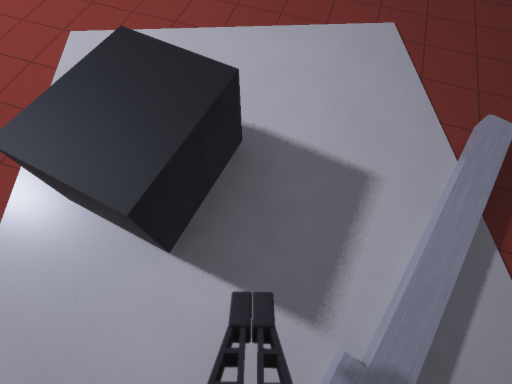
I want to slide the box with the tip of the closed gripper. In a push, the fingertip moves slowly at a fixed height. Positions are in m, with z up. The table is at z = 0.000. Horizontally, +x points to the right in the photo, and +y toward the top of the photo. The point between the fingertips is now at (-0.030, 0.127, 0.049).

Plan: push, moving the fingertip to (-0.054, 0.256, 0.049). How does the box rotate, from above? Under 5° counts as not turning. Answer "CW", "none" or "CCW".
CCW

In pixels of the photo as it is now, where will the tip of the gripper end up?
(213, 69)

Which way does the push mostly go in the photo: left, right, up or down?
up

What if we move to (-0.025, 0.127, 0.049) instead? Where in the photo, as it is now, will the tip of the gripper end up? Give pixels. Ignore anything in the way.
(265, 300)

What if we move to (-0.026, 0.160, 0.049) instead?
(261, 220)
